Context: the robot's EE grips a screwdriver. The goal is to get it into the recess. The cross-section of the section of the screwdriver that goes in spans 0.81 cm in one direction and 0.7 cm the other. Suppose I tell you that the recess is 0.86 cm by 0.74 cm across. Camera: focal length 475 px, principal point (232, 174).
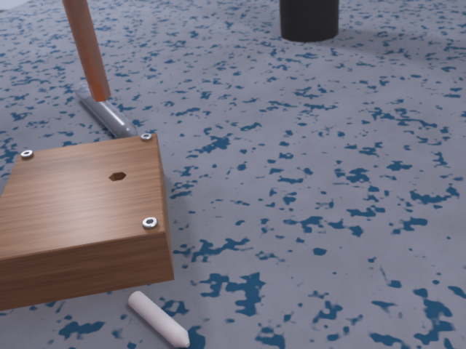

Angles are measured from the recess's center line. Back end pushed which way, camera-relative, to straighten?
Away from the camera.
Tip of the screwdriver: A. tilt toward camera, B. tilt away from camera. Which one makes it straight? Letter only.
A
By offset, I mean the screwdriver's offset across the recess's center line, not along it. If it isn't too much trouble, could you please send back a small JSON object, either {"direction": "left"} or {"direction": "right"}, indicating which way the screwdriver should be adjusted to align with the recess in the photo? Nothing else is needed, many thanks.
{"direction": "left"}
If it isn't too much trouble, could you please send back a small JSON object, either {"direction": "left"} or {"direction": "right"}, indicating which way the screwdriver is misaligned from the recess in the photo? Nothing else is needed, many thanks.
{"direction": "right"}
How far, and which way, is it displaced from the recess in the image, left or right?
1.3 mm right
